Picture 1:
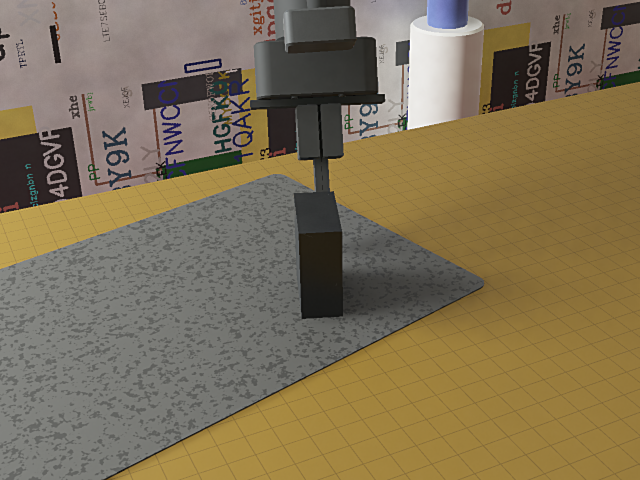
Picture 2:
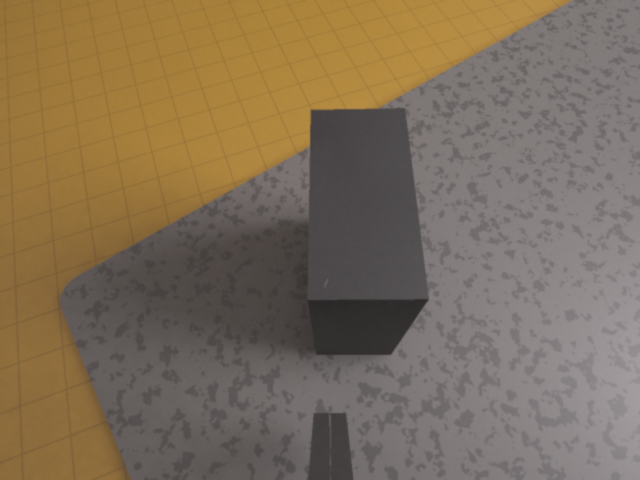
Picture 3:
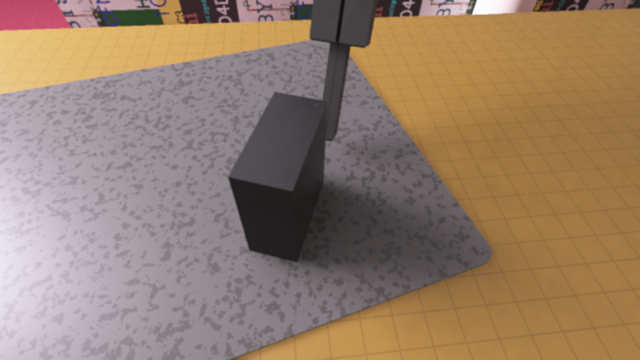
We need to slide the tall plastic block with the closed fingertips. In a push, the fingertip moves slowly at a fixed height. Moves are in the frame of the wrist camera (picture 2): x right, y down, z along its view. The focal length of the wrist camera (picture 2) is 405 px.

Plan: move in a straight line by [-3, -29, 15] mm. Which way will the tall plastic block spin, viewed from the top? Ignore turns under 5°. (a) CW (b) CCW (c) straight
a
